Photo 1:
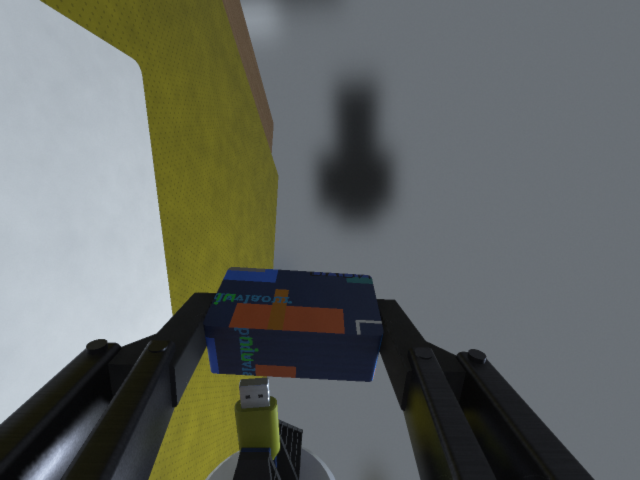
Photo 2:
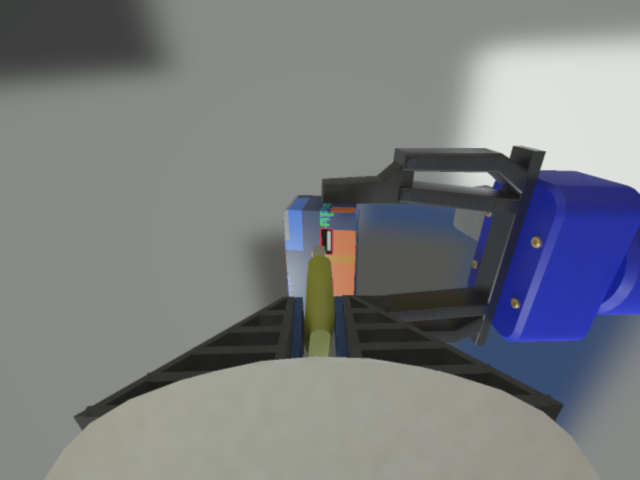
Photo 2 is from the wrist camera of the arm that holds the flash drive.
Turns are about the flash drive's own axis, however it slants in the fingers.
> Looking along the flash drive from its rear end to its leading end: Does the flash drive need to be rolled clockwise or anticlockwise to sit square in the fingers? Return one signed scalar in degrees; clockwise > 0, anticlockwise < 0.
-5.9
